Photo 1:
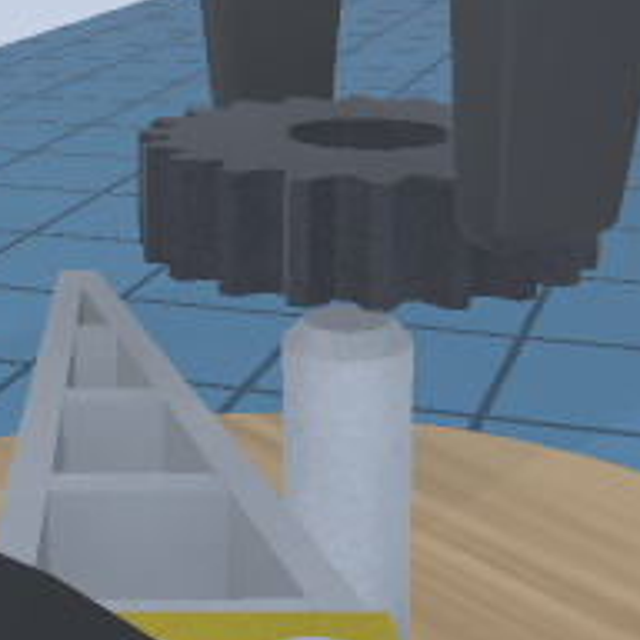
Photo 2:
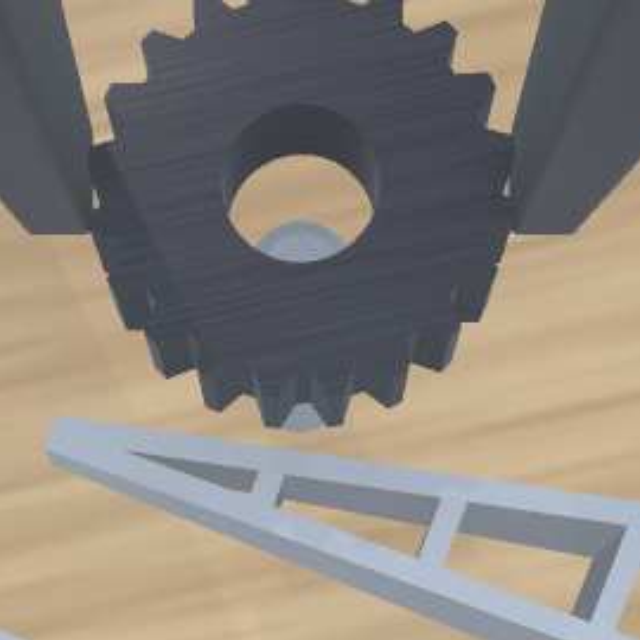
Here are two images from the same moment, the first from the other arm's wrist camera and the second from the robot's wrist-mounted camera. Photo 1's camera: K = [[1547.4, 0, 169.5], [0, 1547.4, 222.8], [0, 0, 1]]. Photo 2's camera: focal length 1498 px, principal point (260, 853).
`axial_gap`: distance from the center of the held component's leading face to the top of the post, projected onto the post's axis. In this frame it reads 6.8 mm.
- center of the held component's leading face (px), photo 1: (365, 244)
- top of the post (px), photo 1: (347, 318)
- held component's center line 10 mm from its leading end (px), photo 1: (368, 137)
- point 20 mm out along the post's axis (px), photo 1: (347, 103)
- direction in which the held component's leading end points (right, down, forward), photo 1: [0.01, 0.97, 0.24]
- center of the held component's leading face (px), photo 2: (301, 228)
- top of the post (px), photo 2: (300, 270)
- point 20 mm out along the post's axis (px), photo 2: (301, 193)
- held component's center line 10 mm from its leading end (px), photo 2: (300, 184)
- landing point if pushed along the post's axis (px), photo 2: (300, 253)
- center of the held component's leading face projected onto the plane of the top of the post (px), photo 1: (365, 315)
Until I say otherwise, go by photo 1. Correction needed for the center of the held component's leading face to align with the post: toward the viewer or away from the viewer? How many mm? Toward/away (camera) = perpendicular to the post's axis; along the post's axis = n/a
1 mm toward
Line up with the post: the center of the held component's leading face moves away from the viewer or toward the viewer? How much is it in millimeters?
1 mm toward
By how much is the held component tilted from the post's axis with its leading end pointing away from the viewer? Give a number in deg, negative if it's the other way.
-1
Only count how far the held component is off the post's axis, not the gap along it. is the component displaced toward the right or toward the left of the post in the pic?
toward the right
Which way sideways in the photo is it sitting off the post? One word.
right
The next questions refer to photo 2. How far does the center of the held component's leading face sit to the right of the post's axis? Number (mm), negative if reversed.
0
